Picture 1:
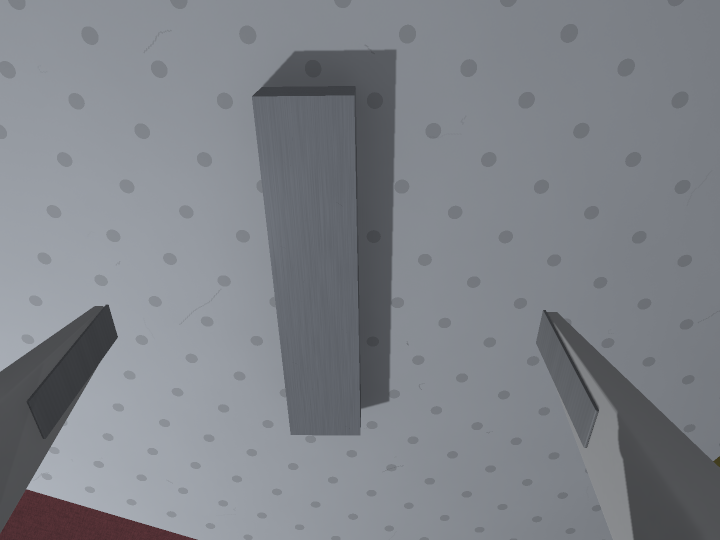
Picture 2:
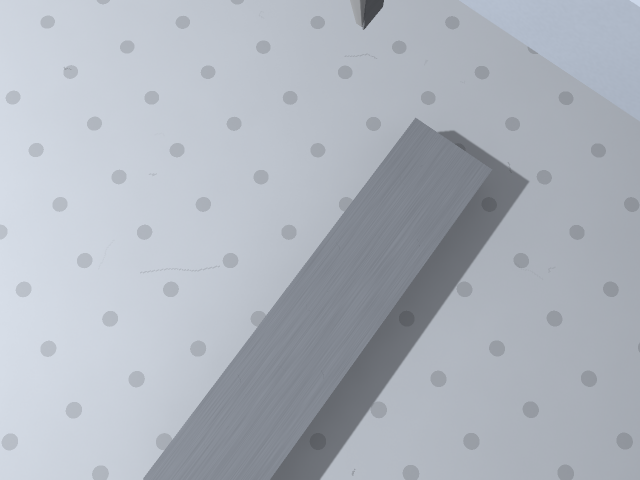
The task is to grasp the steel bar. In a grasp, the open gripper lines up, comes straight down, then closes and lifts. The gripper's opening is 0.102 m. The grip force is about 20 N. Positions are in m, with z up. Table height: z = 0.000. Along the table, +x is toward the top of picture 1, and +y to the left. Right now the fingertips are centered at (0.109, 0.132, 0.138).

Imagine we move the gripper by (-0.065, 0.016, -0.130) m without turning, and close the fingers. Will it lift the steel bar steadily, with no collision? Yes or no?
Yes

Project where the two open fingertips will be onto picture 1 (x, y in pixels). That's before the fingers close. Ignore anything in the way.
(220, 277) and (414, 279)

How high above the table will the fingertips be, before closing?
0.008 m

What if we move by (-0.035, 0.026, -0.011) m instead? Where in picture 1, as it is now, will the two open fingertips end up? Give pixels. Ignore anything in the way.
(71, 393) and (418, 398)

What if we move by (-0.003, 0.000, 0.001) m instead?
(114, 332) and (538, 337)

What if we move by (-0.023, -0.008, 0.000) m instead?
(166, 393) and (556, 399)

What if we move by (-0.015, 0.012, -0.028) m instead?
(125, 309) and (462, 313)

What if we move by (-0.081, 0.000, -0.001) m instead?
(176, 525) and (493, 531)

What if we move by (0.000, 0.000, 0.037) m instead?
(22, 443) and (603, 453)

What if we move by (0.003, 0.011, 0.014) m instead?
(28, 348) and (505, 355)
